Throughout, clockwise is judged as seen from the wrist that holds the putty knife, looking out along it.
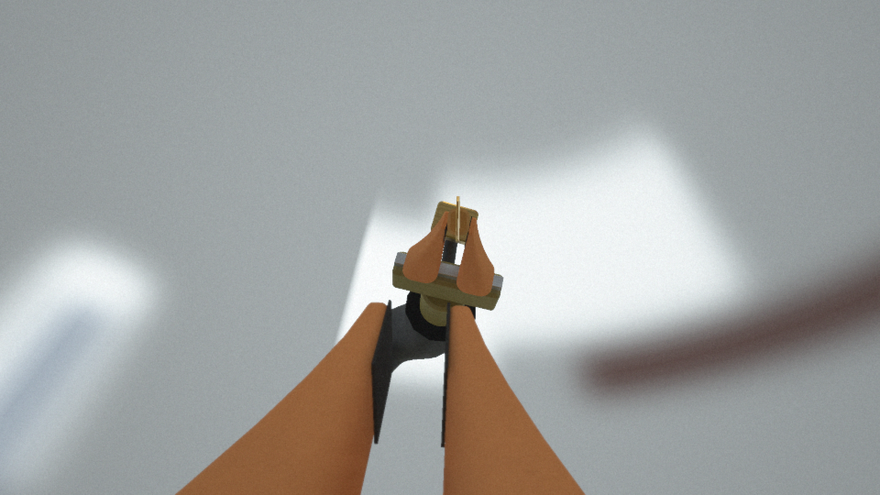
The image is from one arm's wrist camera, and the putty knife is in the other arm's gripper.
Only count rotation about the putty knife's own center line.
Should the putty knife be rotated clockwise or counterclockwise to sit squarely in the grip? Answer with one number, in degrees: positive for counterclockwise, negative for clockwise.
+11.8
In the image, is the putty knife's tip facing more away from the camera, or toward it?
toward
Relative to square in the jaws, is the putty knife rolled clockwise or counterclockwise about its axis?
clockwise
